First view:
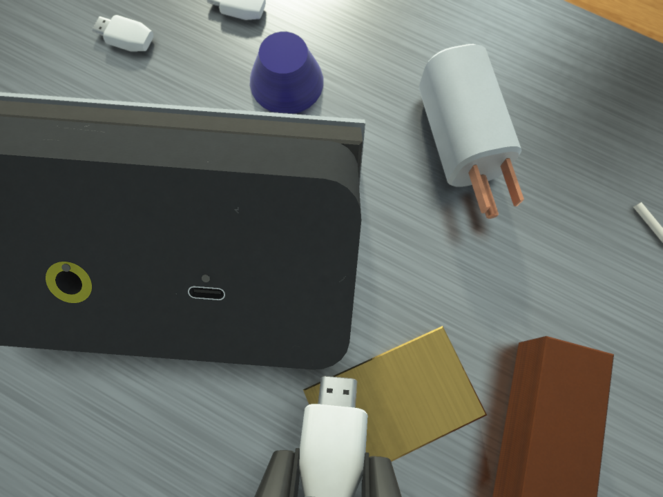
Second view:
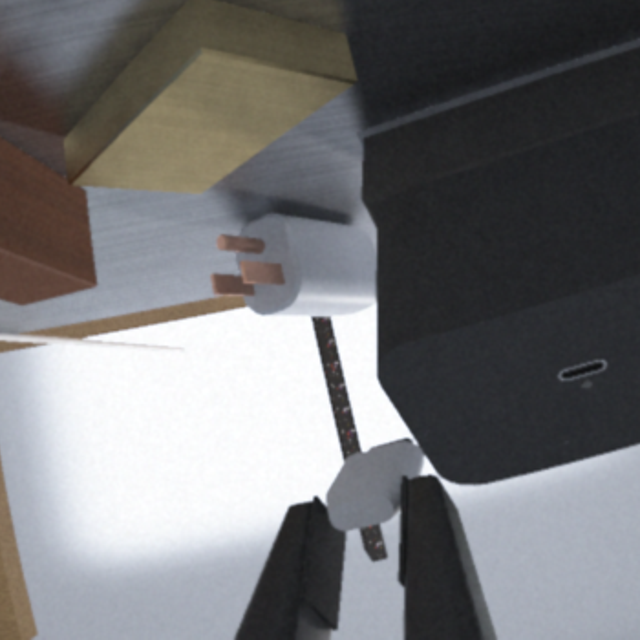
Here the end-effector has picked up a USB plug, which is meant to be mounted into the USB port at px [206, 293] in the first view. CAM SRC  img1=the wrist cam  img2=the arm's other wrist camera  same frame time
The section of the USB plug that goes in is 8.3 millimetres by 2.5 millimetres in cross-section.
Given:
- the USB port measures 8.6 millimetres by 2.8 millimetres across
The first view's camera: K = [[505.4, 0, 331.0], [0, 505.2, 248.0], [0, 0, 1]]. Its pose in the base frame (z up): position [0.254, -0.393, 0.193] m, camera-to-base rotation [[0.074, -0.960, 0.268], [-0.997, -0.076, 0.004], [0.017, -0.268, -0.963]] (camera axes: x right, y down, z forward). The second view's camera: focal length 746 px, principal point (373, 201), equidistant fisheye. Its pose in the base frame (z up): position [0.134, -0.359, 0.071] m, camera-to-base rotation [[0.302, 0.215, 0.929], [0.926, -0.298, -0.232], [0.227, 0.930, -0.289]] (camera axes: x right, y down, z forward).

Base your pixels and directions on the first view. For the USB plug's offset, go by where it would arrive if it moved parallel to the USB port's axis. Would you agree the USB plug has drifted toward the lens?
No

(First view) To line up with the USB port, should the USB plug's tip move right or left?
left

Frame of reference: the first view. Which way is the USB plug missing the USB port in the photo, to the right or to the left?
It's missing it to the right.

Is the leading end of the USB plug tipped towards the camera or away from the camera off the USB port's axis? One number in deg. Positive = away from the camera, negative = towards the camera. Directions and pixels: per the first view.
-34

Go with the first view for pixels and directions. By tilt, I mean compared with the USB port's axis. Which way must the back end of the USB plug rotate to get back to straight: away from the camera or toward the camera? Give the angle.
Toward the camera, 34°
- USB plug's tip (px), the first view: (339, 378)
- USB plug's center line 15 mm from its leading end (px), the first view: (332, 447)
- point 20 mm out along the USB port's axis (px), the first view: (181, 337)
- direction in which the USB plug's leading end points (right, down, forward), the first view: [0.10, -0.83, 0.55]
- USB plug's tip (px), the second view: (391, 447)
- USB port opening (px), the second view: (582, 370)
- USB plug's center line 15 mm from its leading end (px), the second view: (374, 484)
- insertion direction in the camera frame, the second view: [0.01, -0.60, 0.80]
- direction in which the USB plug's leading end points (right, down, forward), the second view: [0.19, -0.07, 0.98]
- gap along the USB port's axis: 14.7 mm
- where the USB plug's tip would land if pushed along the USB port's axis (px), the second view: (390, 381)
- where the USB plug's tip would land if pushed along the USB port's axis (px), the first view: (340, 342)

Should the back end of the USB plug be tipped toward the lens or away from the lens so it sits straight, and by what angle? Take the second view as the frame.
Away from the lens, 34°

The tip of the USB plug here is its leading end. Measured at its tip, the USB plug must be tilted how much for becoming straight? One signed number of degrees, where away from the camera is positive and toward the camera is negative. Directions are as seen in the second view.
-34°
